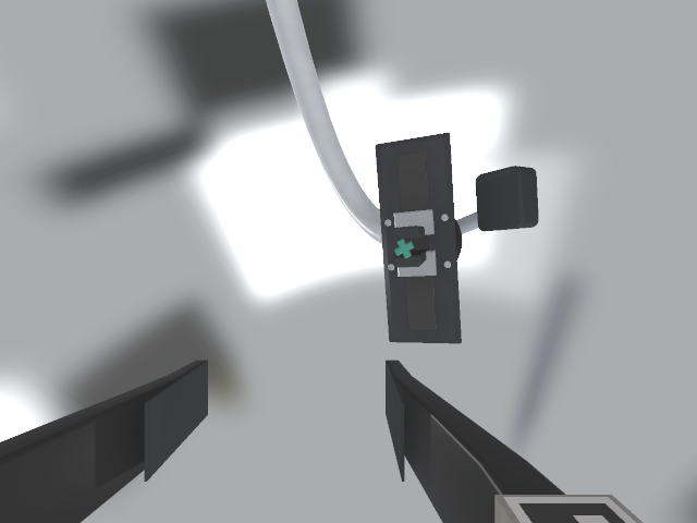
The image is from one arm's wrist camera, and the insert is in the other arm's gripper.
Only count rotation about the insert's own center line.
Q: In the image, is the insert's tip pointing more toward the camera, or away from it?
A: toward

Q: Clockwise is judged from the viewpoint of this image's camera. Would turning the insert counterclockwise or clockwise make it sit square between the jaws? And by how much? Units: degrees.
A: clockwise, 23°

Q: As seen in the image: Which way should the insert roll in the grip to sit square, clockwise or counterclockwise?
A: clockwise
